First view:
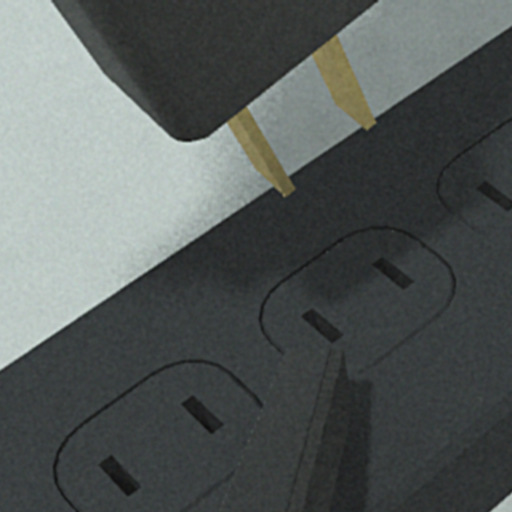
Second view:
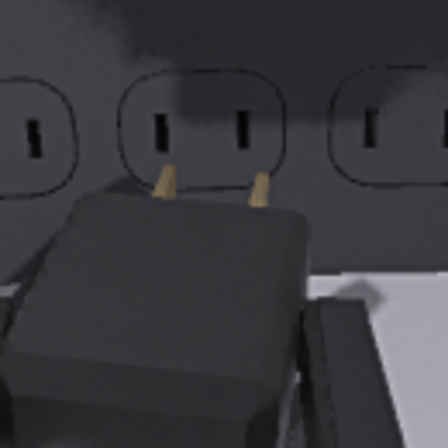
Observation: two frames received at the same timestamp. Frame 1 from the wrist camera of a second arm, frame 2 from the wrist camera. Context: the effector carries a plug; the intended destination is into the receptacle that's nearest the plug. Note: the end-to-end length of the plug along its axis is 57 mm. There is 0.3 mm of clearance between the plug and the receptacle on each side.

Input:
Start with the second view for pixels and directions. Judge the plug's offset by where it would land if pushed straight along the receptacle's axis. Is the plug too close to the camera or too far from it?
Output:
Too close
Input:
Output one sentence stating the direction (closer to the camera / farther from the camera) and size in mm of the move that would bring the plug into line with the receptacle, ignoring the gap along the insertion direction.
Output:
Move it 3 mm farther from the camera.
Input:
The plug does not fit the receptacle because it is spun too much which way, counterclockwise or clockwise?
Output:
clockwise
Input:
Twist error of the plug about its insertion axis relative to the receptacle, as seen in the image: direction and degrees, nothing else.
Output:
clockwise 3°
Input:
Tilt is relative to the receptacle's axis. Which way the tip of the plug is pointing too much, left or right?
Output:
It points too much to the right.
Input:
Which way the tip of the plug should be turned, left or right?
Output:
It should be turned to the left.
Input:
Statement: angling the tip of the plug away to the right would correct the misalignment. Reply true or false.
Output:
false
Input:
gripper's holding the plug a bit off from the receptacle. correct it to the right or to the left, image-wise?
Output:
to the left
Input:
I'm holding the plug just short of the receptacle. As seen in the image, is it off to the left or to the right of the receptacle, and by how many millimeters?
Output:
To the right, 2 mm
